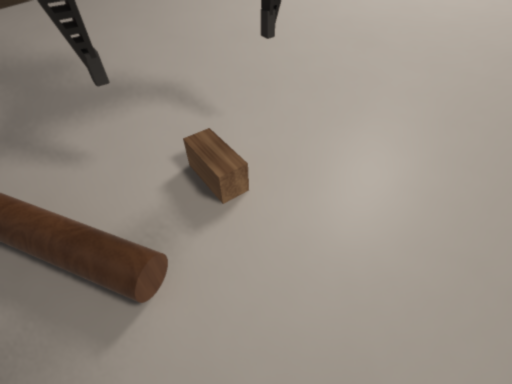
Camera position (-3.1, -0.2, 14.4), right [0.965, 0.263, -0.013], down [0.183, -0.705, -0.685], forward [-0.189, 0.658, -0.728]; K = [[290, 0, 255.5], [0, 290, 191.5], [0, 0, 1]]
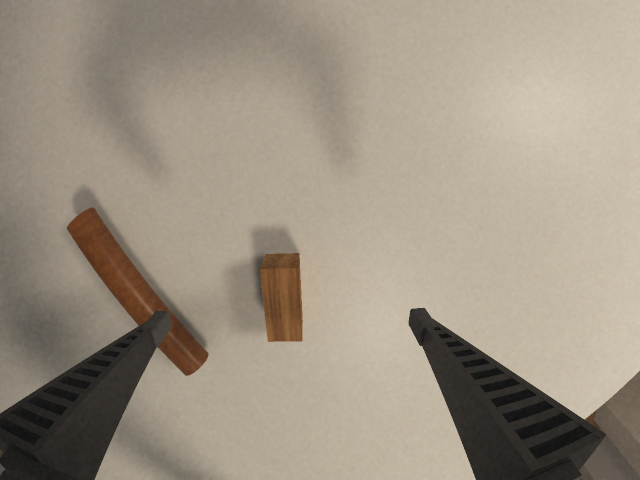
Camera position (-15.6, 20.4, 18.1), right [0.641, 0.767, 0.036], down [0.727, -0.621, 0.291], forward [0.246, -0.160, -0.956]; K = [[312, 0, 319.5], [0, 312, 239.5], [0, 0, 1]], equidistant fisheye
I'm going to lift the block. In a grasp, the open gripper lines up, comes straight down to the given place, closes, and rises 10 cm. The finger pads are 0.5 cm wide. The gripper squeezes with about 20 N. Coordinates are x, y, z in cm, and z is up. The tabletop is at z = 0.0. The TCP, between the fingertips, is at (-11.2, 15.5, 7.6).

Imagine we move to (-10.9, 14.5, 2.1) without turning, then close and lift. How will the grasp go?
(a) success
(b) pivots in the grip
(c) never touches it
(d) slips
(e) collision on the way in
a

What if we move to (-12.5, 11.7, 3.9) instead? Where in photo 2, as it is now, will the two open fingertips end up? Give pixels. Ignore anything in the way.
(141, 303) and (314, 306)

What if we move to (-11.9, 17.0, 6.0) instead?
(191, 272) and (416, 268)

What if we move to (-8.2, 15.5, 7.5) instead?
(222, 364) and (441, 356)

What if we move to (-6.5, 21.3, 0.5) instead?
(335, 258) and (480, 253)
